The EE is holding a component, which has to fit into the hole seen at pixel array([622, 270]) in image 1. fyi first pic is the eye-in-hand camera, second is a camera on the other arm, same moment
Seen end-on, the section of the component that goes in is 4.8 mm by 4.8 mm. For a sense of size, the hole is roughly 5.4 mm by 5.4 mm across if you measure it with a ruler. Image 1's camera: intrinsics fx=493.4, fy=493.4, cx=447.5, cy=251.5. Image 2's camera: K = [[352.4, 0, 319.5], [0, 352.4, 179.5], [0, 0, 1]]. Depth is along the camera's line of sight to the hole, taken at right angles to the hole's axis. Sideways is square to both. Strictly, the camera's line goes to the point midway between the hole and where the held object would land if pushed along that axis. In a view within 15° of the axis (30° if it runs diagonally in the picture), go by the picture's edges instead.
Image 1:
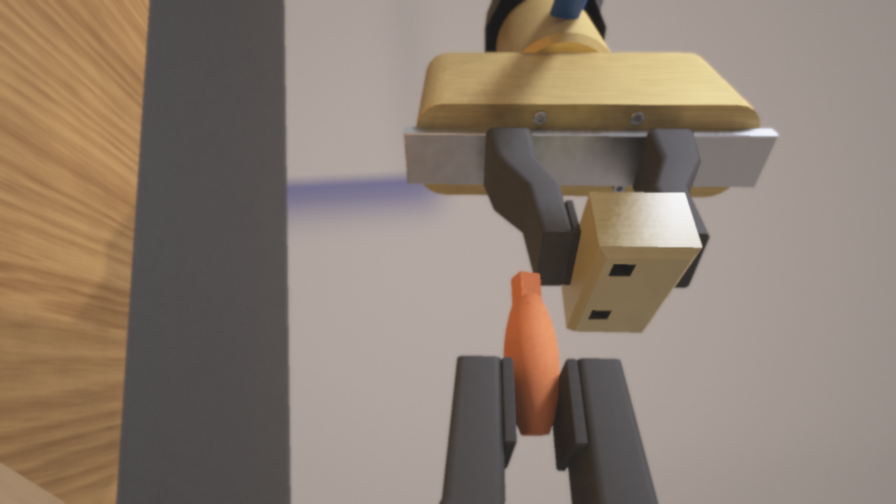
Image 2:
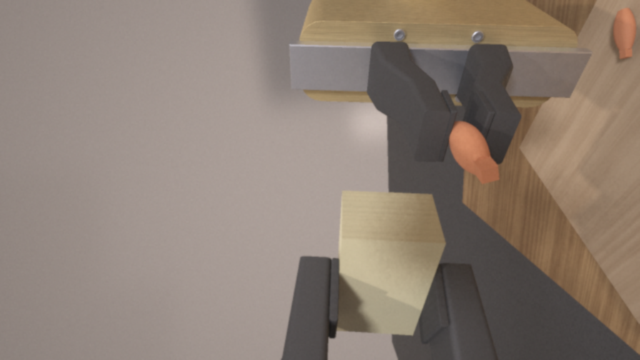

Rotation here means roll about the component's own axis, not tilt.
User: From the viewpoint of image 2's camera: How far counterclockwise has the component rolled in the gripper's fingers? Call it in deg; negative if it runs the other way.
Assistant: 20
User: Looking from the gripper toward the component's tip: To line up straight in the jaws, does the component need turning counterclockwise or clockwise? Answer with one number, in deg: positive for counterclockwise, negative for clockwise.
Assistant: 20
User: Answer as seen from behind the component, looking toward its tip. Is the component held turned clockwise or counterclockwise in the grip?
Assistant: Clockwise
